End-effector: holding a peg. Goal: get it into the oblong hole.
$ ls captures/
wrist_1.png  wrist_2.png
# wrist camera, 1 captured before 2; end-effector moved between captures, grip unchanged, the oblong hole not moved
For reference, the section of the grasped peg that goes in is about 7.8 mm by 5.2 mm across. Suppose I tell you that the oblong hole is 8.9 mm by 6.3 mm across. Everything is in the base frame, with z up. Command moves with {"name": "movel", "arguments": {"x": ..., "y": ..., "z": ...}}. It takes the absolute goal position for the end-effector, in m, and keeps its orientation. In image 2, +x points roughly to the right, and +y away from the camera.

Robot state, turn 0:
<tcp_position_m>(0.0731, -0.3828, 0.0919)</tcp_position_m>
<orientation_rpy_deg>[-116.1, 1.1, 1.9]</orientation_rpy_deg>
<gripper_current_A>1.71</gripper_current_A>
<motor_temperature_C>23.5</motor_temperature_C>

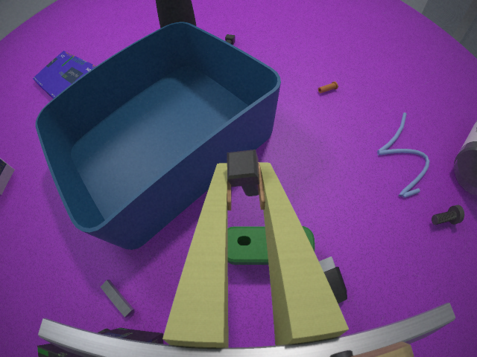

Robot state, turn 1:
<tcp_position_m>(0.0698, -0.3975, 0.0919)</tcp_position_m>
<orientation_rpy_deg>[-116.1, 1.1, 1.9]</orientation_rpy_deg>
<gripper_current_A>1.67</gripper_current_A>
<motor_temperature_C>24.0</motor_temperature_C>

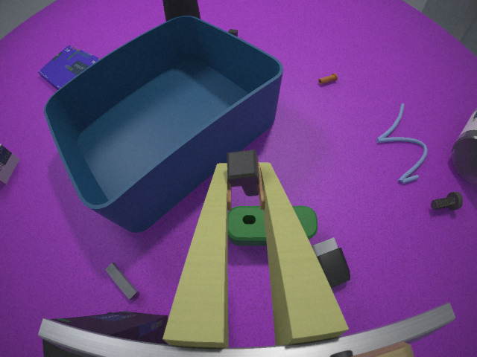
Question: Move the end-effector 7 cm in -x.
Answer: {"name": "movel", "arguments": {"x": -0.0002, "y": -0.3975, "z": 0.0919}}

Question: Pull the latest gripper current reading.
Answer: 1.67 A

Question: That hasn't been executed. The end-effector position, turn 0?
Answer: (0.0731, -0.3828, 0.0919)
